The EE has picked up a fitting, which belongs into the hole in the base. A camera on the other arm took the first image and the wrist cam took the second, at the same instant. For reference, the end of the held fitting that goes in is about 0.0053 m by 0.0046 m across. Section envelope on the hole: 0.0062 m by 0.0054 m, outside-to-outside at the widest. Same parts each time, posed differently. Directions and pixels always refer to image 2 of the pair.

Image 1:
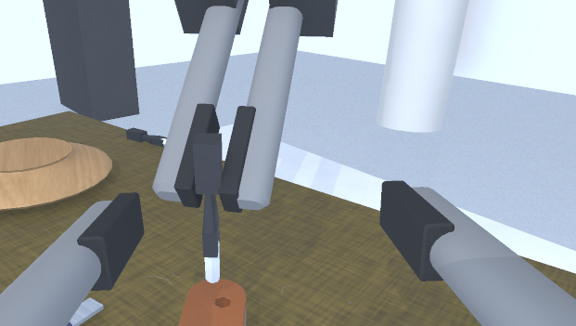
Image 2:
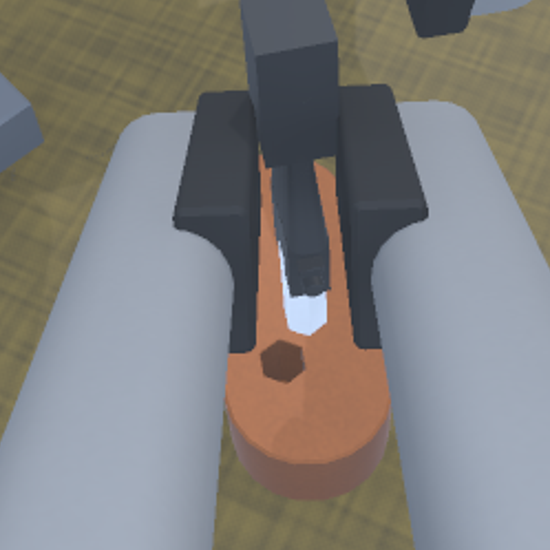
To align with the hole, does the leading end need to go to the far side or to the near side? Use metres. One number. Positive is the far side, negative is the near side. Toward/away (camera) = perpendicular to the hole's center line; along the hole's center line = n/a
-0.0007

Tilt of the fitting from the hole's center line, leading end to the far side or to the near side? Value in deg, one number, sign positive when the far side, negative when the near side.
-5

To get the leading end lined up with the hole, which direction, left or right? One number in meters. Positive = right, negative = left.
-0.0032

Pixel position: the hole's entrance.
[282, 361]

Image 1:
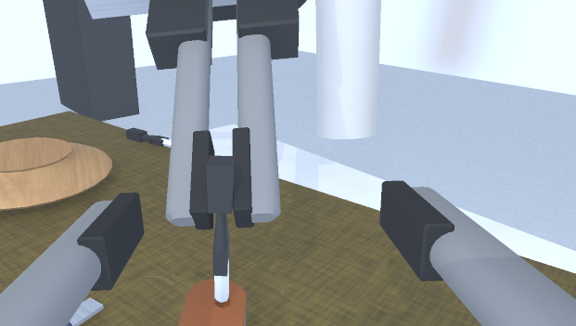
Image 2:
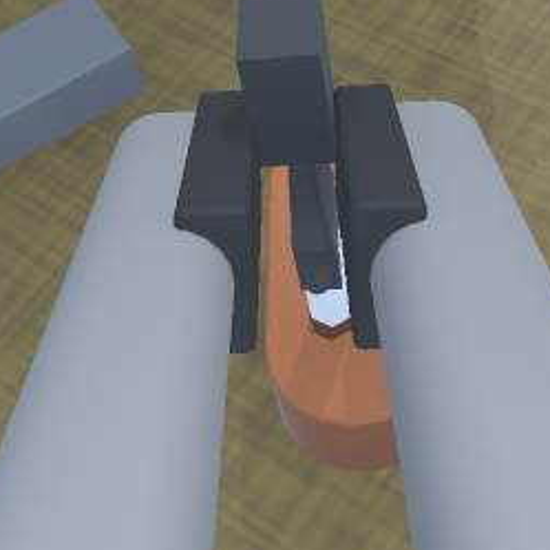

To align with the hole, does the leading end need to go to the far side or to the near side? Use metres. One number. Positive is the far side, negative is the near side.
0.0000

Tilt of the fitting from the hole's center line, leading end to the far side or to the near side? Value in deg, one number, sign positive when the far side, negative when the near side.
0

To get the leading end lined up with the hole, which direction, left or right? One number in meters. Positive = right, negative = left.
-0.0003

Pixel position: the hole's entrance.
[330, 317]

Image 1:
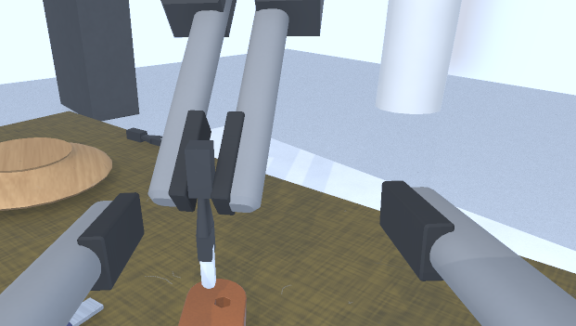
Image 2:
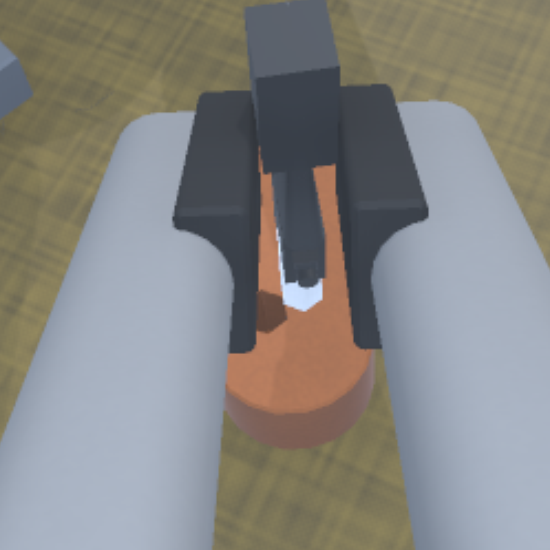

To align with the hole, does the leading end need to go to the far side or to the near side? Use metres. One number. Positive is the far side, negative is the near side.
+0.0014

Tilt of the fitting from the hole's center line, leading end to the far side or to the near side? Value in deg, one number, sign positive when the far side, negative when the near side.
-1

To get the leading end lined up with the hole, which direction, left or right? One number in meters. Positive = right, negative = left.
-0.0049

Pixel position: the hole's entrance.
[264, 311]

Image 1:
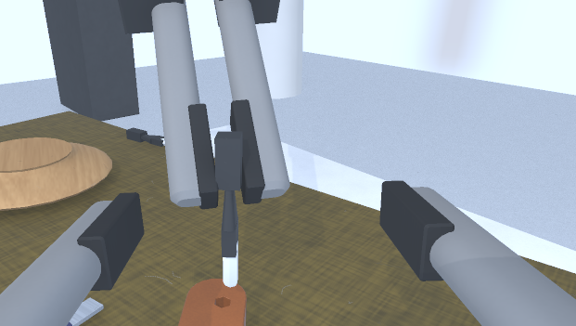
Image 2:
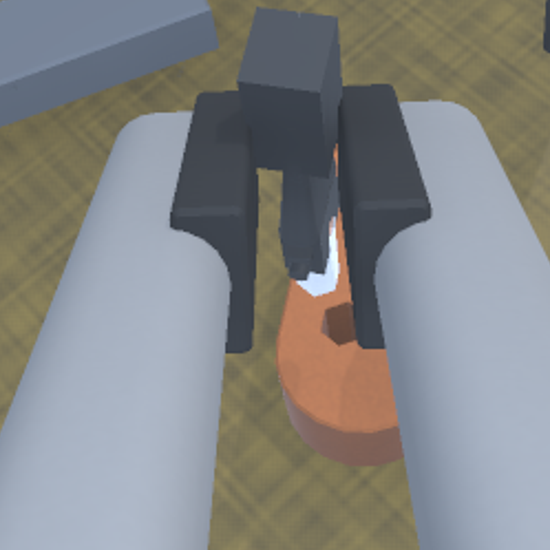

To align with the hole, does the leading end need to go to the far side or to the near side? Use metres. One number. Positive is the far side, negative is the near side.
-0.0021

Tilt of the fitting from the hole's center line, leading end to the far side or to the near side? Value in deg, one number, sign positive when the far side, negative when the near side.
+3

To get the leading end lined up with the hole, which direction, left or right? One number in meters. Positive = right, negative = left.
+0.0024

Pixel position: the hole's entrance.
[343, 323]

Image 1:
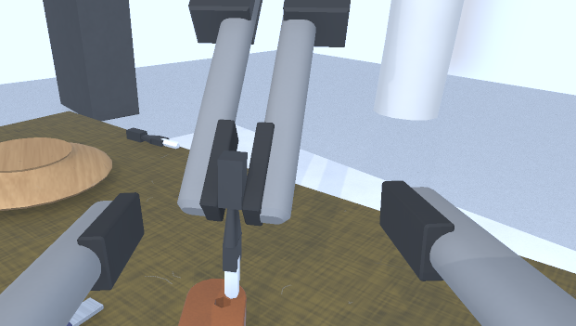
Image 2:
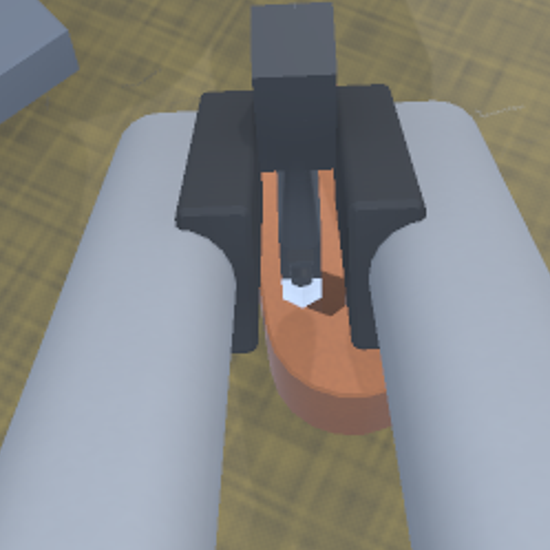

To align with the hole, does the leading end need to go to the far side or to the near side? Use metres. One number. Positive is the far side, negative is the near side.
+0.0012

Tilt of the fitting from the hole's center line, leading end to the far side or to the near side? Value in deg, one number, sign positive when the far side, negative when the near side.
0

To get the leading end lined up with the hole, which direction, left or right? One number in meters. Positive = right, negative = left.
+0.0030

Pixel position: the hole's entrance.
[326, 293]
